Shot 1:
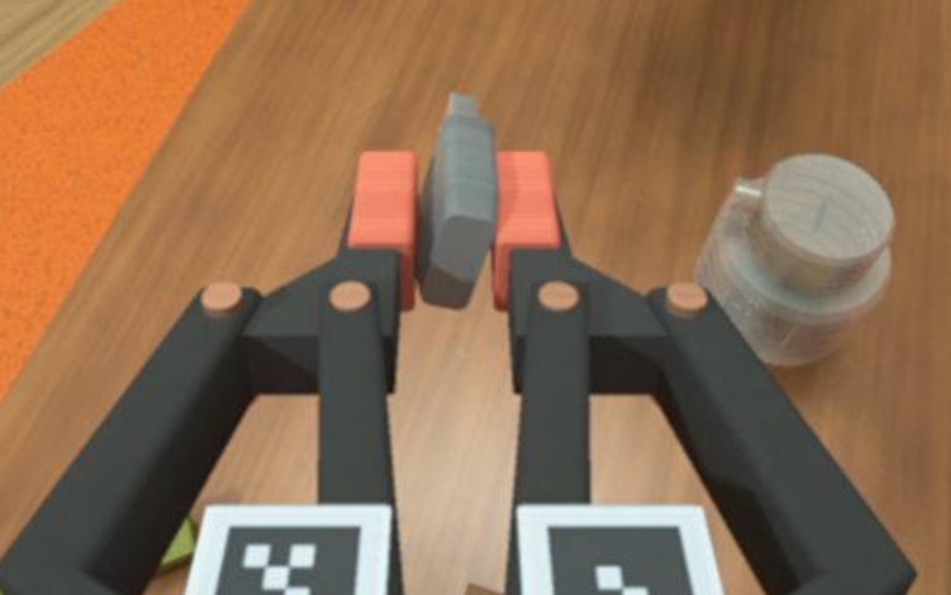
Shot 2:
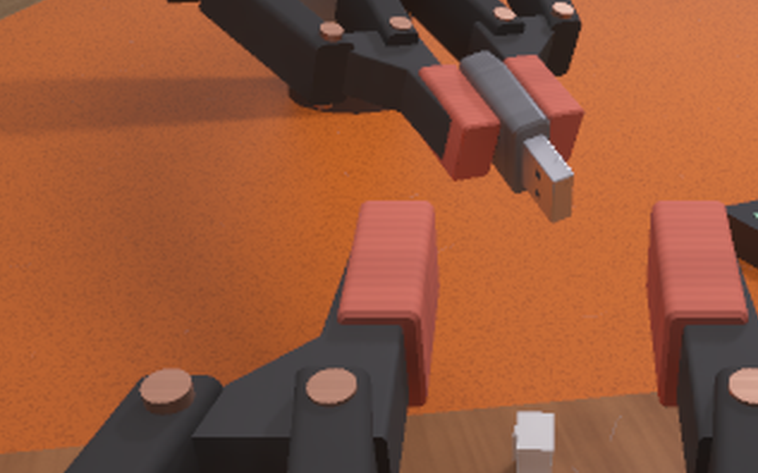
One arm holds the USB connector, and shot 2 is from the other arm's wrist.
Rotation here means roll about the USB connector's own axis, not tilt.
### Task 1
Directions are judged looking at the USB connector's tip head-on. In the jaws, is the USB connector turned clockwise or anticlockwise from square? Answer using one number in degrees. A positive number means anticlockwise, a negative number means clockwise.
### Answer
15
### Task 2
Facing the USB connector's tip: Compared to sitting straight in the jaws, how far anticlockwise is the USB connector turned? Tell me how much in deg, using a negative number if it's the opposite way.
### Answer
15
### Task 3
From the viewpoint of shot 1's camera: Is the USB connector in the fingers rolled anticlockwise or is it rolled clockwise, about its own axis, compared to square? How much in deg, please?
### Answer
clockwise, 15°
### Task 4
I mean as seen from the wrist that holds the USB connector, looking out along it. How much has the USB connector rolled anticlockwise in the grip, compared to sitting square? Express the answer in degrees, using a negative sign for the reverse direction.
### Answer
-15
